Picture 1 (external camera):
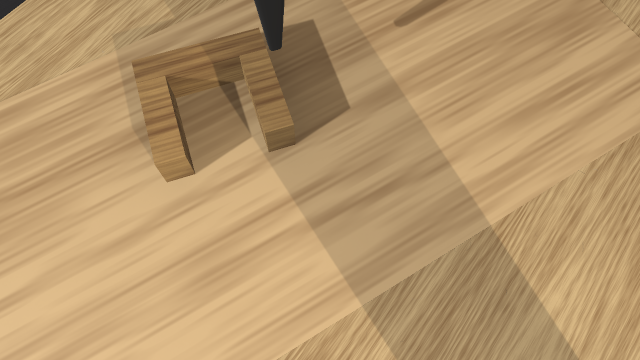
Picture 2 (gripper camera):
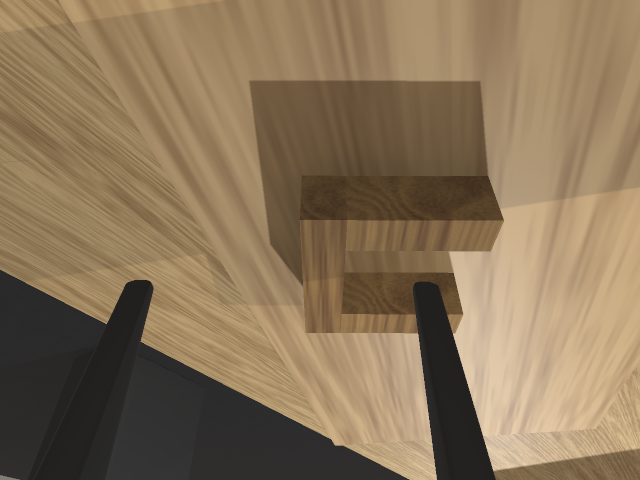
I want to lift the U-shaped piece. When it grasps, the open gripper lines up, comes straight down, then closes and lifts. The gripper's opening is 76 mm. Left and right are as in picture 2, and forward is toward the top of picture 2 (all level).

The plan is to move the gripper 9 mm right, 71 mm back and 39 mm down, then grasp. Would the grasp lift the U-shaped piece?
No.

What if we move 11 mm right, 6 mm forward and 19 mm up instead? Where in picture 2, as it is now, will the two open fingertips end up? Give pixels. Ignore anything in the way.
(171, 330) and (470, 332)

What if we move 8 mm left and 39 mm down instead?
(157, 193) and (375, 195)
